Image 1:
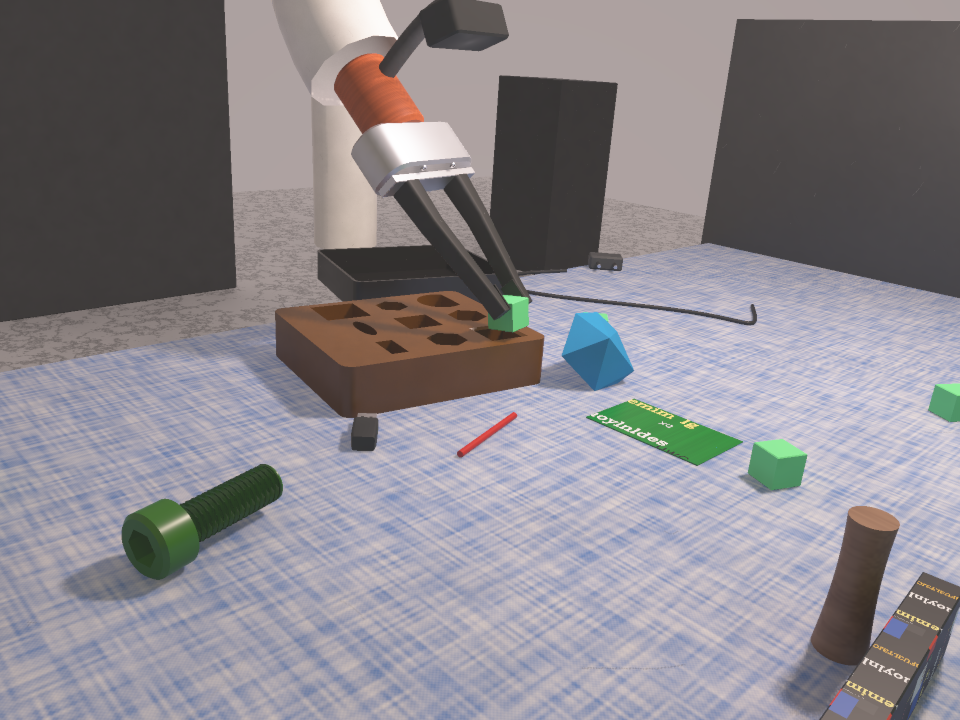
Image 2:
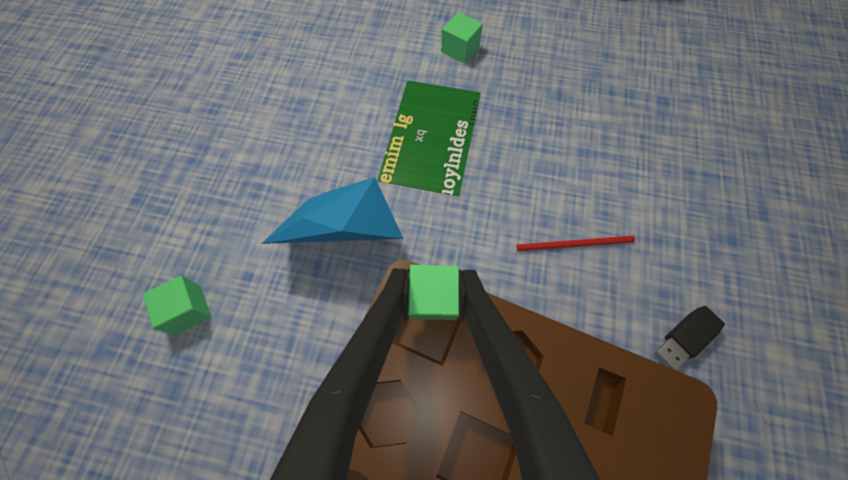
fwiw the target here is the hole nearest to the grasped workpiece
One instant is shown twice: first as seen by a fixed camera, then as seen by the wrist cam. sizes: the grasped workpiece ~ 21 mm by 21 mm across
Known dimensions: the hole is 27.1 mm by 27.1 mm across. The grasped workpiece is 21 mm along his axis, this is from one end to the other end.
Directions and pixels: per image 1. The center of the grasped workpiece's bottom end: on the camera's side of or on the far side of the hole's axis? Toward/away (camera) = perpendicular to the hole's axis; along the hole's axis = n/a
camera's side
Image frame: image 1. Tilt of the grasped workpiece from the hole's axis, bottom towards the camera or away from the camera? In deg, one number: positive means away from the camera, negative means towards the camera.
-3
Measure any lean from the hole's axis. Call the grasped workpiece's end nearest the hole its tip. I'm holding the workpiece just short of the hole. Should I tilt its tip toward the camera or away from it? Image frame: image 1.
Away from the camera.
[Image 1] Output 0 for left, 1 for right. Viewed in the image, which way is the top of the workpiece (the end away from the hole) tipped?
0
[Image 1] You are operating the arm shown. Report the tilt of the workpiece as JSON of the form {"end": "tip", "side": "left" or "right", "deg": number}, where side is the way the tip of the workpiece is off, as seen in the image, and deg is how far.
{"end": "tip", "side": "right", "deg": 6}
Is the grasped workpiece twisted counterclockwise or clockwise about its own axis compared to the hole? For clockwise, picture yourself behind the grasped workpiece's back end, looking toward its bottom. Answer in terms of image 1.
counterclockwise
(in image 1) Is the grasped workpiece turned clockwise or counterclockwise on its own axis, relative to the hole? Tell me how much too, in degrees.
22° counterclockwise
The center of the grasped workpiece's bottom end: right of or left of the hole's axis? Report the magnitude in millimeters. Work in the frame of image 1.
7.1 mm right
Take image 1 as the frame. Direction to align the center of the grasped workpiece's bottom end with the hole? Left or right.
left
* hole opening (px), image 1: [498, 331]
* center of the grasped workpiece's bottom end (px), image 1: [508, 327]
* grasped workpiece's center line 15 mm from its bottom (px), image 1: [508, 307]
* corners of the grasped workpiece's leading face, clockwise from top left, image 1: [489, 328], [504, 322], [527, 325], [512, 332]
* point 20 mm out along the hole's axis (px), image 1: [500, 305]
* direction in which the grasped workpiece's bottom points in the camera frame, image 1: [0.04, 0.95, 0.30]
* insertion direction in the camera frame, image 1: [-0.06, 0.94, 0.35]
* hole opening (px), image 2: [425, 322]
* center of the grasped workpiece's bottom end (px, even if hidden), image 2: [432, 296]
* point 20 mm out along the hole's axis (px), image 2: [425, 312]
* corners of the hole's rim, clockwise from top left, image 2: [411, 285], [462, 307], [440, 361], [387, 337]
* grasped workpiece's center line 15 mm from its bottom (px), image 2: [433, 291]
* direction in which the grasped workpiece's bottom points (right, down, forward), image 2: [-0.01, 0.28, 0.96]
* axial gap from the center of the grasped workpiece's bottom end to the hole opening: 6.7 mm
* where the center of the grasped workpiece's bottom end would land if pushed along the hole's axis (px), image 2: [432, 300]
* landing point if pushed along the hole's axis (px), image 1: [507, 336]
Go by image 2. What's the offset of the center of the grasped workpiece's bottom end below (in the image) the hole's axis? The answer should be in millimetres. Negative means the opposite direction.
-10.4
